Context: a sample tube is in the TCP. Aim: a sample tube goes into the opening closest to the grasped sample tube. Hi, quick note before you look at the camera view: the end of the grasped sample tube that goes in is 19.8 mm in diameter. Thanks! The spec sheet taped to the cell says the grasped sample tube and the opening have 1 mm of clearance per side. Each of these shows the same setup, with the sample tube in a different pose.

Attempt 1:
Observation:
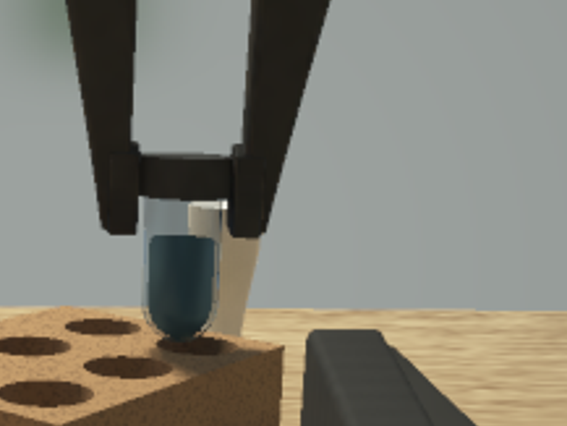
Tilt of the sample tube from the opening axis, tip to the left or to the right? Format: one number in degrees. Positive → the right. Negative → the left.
0

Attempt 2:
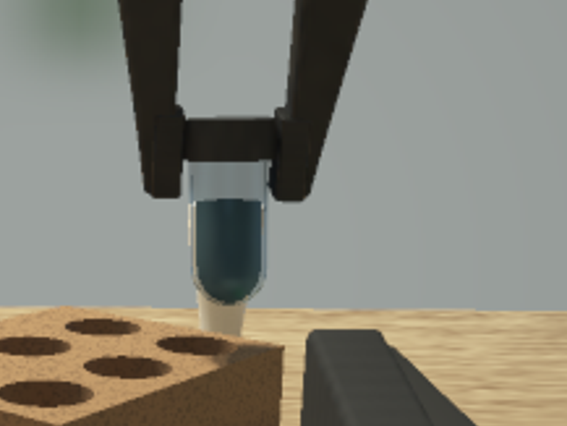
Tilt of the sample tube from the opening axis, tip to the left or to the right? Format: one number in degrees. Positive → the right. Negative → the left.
3

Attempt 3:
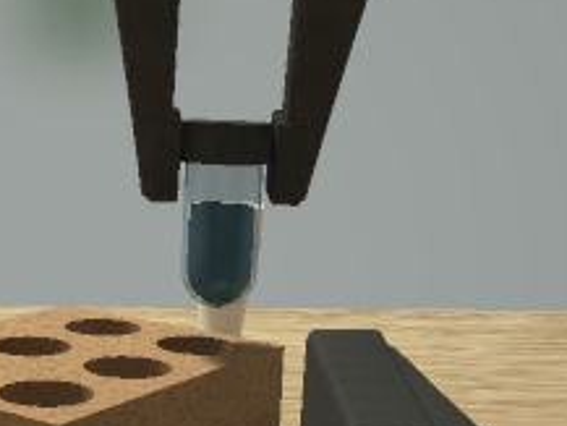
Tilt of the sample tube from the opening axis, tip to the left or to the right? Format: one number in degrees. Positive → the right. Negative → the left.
0

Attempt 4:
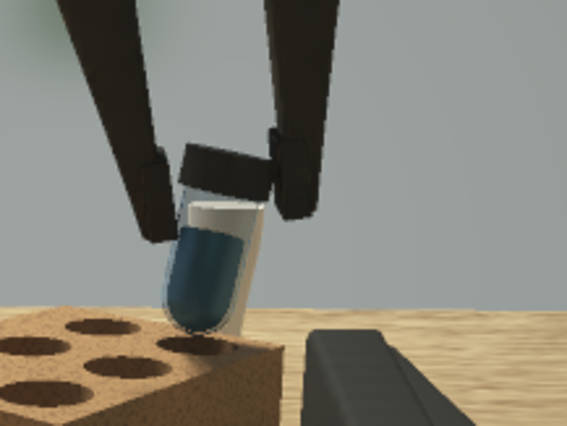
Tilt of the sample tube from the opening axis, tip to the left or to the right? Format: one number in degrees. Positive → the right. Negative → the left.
-10

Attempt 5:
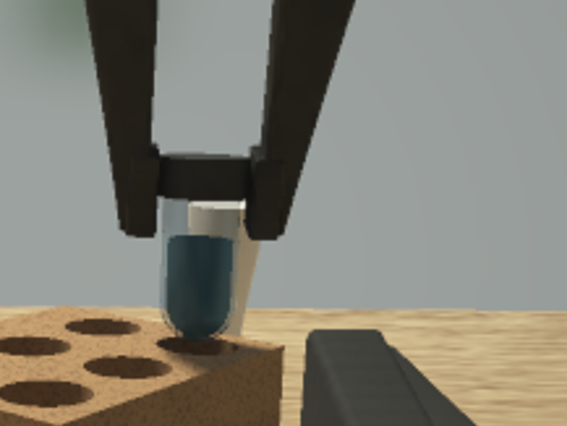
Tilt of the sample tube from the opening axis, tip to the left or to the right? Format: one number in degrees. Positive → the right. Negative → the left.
0

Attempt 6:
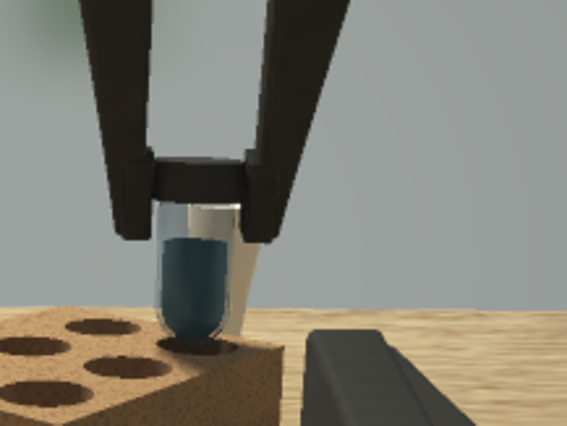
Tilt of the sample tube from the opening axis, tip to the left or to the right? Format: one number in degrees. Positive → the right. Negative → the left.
0

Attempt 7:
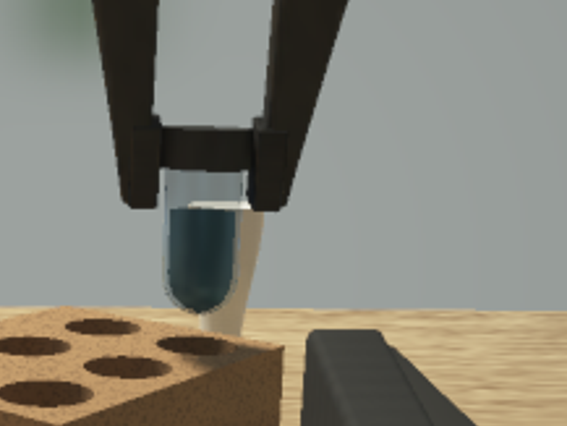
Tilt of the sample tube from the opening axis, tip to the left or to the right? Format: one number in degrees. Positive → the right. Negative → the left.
0

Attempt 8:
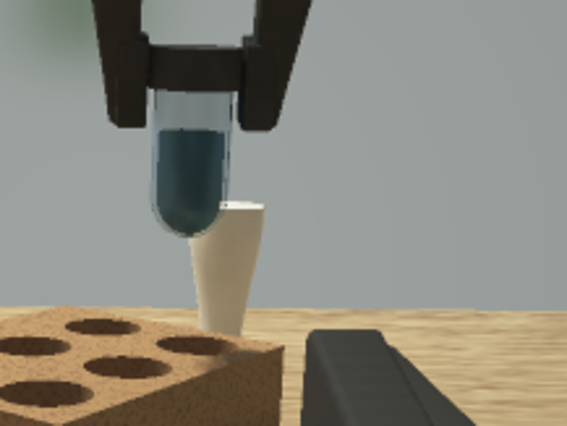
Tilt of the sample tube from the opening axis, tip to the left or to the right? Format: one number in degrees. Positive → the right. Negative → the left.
0
